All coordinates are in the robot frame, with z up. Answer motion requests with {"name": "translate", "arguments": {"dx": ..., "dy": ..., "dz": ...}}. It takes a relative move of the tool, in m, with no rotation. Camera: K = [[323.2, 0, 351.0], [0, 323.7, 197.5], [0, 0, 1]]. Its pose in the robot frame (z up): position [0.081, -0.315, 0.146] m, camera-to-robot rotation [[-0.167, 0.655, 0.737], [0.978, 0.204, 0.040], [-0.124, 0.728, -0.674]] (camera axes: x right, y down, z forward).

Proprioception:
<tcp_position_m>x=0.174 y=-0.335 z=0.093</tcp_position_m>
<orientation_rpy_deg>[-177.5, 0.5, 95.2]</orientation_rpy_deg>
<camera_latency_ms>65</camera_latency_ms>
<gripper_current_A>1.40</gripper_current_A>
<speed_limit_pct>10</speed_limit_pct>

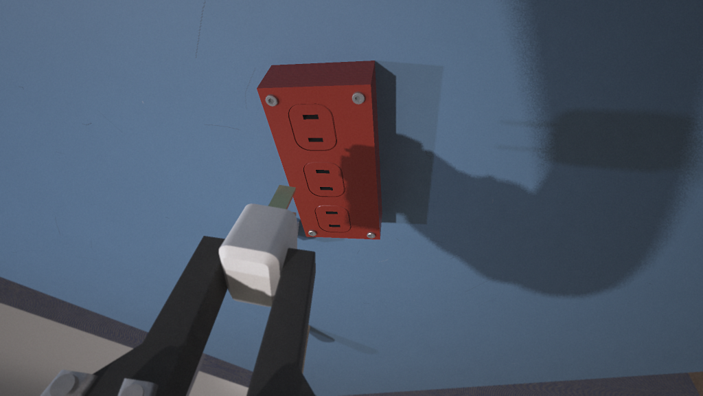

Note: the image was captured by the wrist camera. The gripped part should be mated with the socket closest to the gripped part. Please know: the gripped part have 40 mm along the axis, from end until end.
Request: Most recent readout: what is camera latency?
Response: 65 ms

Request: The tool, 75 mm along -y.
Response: {"name": "translate", "arguments": {"dx": 0.000, "dy": -0.075, "dz": 0.000}}

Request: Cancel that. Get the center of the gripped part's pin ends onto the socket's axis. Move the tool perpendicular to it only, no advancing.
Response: {"name": "translate", "arguments": {"dx": -0.004, "dy": 0.001, "dz": 0.000}}
